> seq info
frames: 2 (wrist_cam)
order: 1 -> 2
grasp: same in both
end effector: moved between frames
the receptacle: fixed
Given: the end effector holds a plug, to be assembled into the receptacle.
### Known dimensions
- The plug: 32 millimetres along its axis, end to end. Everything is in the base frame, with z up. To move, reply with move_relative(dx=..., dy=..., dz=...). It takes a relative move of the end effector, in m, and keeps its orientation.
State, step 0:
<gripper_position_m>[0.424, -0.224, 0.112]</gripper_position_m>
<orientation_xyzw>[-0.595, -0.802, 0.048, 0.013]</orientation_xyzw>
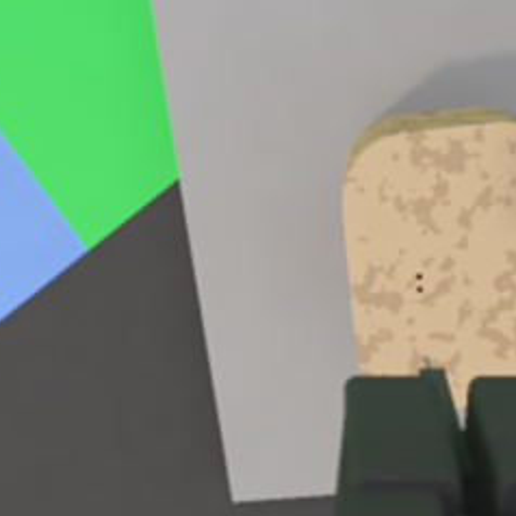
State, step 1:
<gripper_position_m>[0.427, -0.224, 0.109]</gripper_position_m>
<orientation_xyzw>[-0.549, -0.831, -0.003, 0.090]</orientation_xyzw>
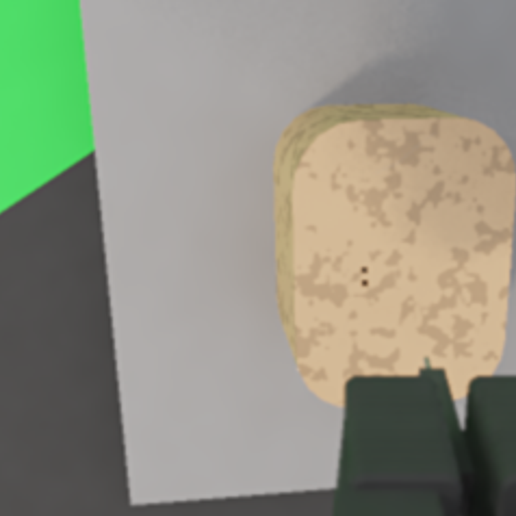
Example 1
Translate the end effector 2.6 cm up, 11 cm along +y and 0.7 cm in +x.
move_relative(dx=0.007, dy=0.110, dz=0.026)
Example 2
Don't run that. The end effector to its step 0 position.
move_relative(dx=-0.003, dy=0.000, dz=0.003)
